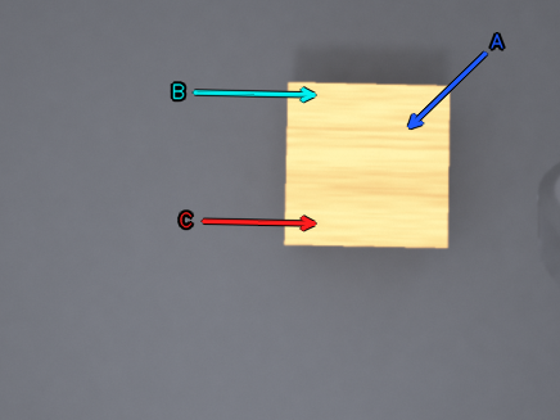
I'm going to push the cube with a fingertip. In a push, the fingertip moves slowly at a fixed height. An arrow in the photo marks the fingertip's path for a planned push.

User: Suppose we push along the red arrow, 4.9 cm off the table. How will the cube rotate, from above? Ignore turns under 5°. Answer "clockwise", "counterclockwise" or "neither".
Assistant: counterclockwise
